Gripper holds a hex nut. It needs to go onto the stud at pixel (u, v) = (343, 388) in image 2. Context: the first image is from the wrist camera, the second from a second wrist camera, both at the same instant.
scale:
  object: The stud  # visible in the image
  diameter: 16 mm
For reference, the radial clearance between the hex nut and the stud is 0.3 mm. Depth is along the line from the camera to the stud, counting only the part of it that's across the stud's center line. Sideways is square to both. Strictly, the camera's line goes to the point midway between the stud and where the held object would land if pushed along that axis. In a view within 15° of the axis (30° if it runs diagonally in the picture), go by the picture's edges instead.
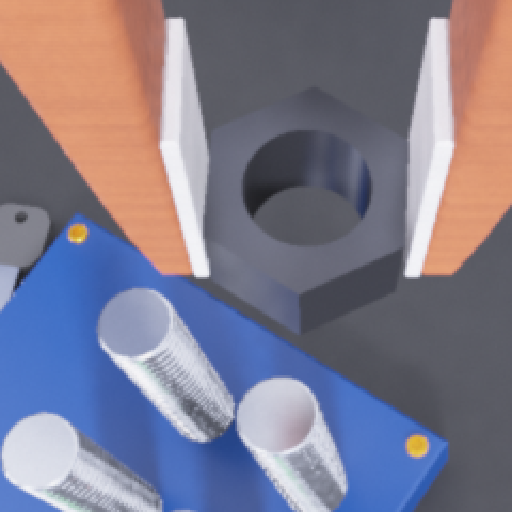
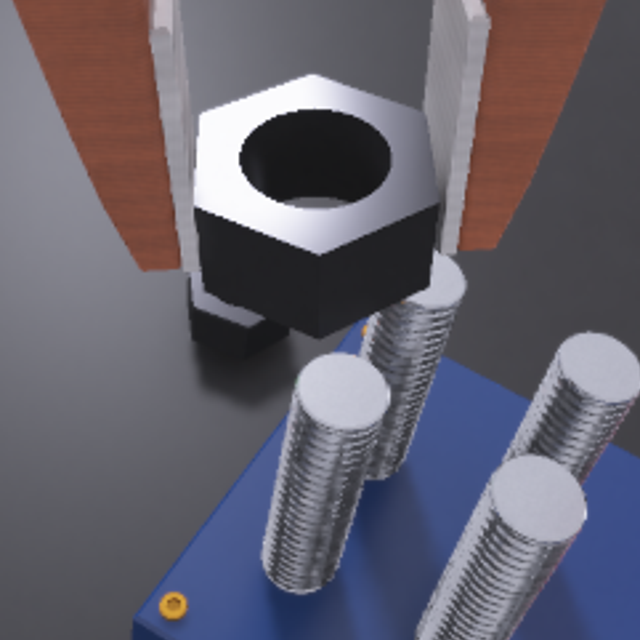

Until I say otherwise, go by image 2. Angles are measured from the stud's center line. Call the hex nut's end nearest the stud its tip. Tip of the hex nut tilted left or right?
Right

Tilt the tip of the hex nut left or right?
Left

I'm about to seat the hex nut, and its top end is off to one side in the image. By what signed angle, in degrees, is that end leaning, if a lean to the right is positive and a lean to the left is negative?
-8°

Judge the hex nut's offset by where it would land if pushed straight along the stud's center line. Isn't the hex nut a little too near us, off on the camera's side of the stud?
Yes

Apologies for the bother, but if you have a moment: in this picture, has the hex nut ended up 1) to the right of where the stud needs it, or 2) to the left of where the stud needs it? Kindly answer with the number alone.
2
